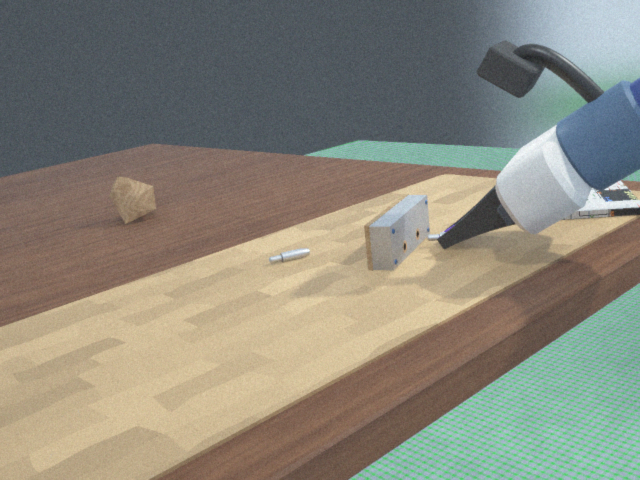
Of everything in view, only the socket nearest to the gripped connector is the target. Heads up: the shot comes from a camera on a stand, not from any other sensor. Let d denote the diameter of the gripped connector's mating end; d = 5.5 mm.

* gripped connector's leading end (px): (427, 238)
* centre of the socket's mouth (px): (417, 234)
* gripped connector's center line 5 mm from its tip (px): (433, 237)
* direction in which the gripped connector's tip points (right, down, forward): [-0.98, 0.06, 0.20]
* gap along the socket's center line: 9.0 mm
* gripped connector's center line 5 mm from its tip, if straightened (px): (433, 238)
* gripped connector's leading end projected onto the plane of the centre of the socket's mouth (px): (417, 237)
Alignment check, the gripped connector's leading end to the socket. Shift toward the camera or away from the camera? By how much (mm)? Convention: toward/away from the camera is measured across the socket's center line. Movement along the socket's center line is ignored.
Unclear from this view: somewhere between 5.0 mm toward and 7.0 mm away. A closer look or another angle would help.
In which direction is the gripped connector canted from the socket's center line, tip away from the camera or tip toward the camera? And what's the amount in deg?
Unclear from this view: probably between 27 degrees toward and 12 degrees away. A closer look or another angle would help.
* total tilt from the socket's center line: 14 degrees
